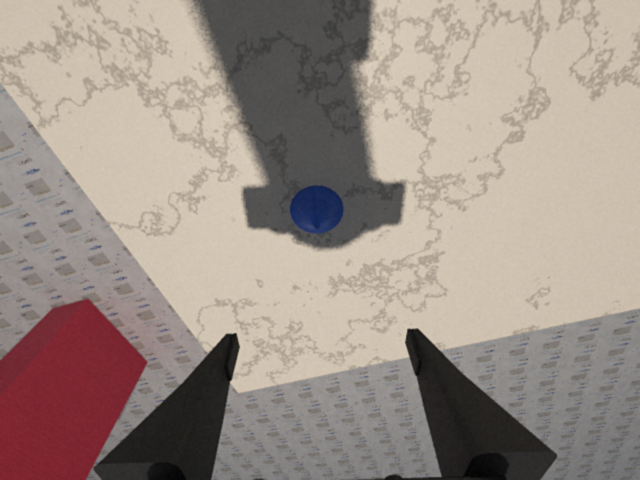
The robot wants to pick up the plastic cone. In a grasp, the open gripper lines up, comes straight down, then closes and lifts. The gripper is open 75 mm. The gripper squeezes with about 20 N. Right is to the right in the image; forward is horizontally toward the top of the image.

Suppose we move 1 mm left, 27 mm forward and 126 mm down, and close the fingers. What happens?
The fingers miss it, and close on air.
